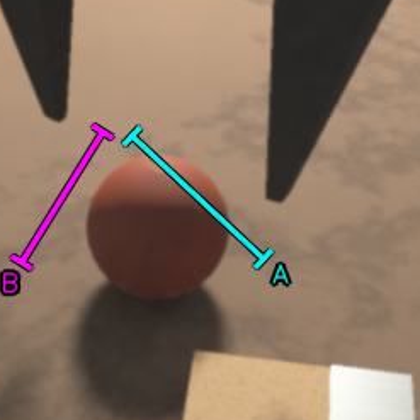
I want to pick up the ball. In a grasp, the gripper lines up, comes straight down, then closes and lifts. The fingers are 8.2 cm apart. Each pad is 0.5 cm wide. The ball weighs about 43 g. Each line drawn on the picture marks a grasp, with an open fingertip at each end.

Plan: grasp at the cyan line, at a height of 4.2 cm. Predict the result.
It slips out of the fingers as they lift.
